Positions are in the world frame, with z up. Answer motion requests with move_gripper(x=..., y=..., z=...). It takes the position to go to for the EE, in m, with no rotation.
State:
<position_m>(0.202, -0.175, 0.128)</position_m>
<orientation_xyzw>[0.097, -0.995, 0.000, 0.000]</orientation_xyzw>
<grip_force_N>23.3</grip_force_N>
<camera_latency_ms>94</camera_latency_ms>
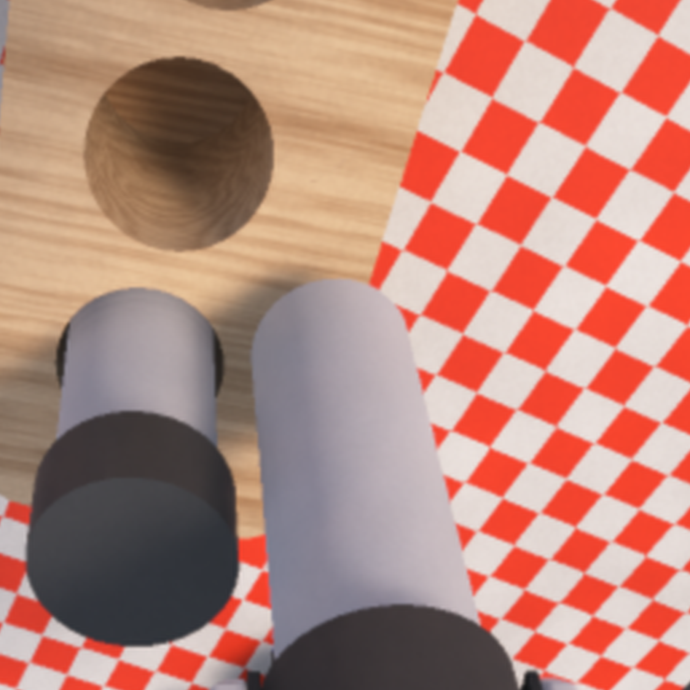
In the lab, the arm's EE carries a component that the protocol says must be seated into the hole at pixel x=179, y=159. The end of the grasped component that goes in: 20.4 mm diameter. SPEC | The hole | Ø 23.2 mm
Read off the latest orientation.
[0.097, -0.995, 0.000, 0.000]
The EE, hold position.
move_gripper(x=0.202, y=-0.175, z=0.128)
